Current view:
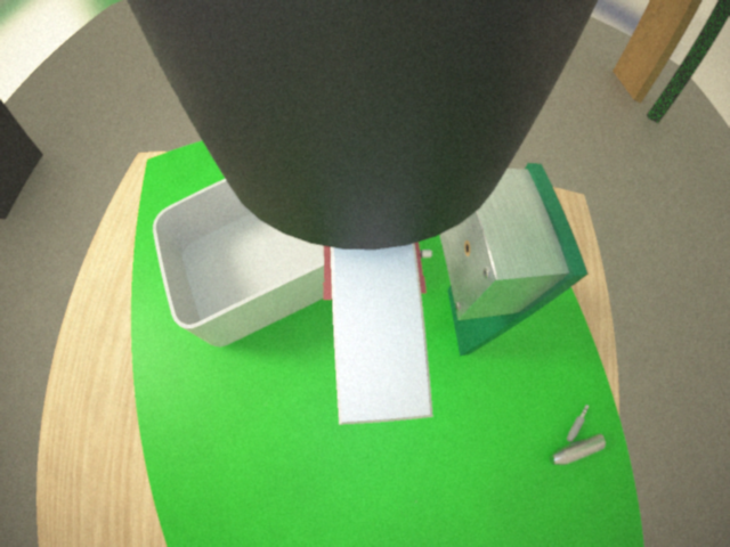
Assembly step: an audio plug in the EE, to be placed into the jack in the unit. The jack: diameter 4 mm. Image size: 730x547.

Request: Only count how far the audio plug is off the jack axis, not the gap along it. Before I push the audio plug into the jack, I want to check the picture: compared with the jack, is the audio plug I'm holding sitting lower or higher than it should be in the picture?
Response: lower
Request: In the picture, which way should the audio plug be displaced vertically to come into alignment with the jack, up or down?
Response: Up
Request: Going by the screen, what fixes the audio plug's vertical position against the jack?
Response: Bring it higher
